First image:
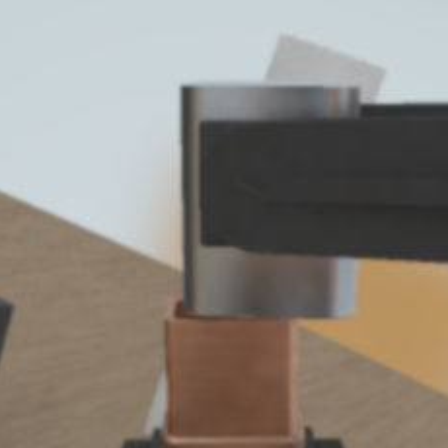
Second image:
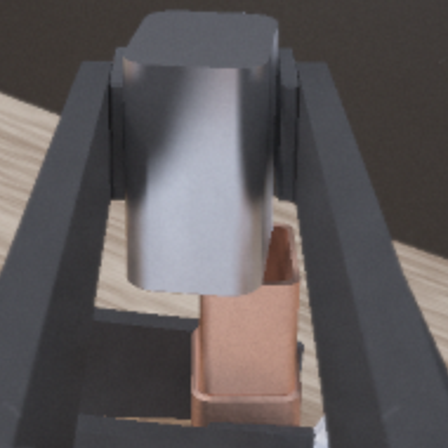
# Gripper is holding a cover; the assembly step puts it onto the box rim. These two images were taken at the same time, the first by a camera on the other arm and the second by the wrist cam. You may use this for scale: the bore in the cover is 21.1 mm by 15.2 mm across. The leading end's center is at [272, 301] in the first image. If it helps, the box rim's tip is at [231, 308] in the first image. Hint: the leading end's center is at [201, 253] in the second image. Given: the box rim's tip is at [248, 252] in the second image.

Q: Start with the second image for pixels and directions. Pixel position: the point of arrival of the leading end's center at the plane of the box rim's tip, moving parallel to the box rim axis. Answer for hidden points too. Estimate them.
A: [201, 270]

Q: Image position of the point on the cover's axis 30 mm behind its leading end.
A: [203, 50]

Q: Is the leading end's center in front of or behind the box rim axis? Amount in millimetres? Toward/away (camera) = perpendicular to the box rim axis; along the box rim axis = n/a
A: in front, 6.0 mm

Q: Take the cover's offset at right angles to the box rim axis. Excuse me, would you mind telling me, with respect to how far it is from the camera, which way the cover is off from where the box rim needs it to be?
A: Too near the camera

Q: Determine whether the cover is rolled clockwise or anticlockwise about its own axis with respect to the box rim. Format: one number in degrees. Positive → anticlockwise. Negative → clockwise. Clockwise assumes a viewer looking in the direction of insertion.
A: -7

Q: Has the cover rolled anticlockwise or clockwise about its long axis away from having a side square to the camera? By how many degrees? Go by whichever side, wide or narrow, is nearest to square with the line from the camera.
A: clockwise, 7 degrees

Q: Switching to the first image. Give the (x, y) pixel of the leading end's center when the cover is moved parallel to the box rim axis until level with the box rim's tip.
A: [272, 320]

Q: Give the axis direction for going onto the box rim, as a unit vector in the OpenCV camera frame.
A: [0.01, 0.93, 0.38]

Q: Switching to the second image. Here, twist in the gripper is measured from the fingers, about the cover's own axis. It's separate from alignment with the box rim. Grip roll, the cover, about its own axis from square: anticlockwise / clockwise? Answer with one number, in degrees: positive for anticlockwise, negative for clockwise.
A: -7

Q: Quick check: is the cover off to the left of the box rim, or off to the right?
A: It's off to the left.

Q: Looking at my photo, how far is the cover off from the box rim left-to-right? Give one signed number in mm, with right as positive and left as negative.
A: -6.7 mm

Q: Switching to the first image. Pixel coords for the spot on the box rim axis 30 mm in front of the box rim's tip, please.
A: [230, 112]

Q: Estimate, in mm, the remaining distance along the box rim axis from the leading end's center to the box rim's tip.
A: 2.8 mm
